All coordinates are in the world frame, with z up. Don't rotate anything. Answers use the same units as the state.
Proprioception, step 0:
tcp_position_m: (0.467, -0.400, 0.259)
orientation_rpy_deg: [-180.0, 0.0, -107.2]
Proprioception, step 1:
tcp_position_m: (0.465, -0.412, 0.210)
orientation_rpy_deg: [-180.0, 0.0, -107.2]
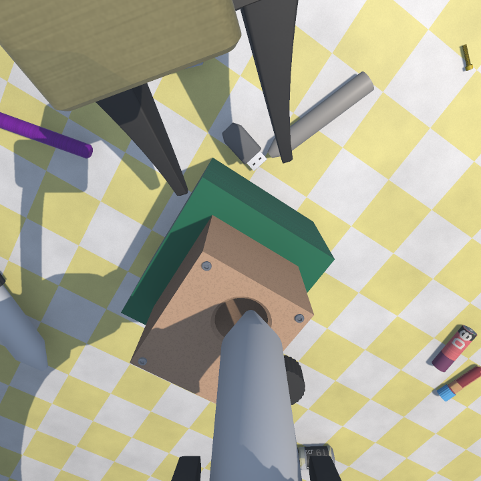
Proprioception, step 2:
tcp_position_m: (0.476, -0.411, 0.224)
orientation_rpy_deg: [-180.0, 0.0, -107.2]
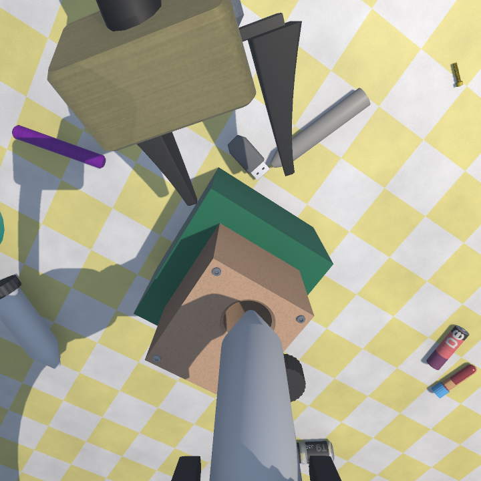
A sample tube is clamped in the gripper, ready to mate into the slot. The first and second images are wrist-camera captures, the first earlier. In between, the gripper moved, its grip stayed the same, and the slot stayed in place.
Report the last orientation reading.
[-180.0, 0.0, -107.2]

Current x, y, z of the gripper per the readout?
(0.476, -0.411, 0.224)
